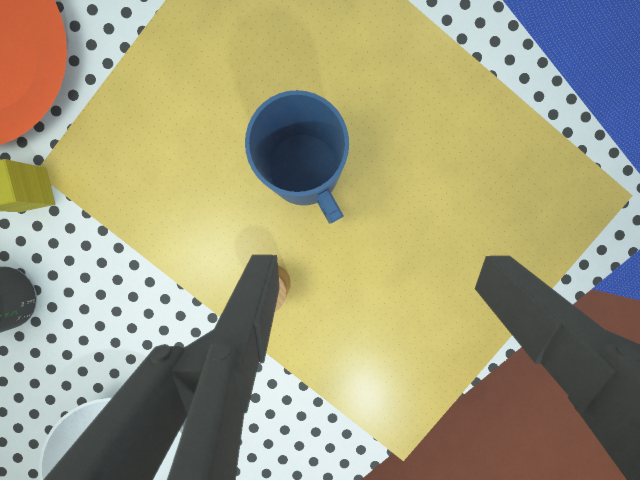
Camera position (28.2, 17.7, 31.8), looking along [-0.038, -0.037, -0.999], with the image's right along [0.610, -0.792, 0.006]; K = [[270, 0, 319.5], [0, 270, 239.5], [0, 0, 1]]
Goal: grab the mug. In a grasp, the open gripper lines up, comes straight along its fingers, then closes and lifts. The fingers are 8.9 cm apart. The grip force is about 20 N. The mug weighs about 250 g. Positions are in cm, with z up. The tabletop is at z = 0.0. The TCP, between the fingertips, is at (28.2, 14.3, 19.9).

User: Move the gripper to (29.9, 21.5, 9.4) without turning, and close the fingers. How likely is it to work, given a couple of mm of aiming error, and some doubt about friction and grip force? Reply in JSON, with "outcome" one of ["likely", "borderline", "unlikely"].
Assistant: {"outcome": "borderline"}

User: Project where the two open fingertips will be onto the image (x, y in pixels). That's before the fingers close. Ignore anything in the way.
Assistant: (239, 180) and (348, 181)

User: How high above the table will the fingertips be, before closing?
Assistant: 9.4 cm
